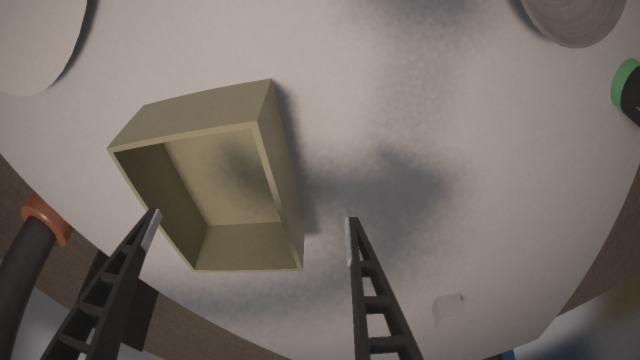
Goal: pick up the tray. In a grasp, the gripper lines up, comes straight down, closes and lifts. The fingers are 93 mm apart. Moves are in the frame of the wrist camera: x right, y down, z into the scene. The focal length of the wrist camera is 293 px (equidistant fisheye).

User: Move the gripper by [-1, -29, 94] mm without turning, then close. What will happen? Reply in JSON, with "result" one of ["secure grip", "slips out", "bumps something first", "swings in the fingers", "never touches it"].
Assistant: {"result": "secure grip"}
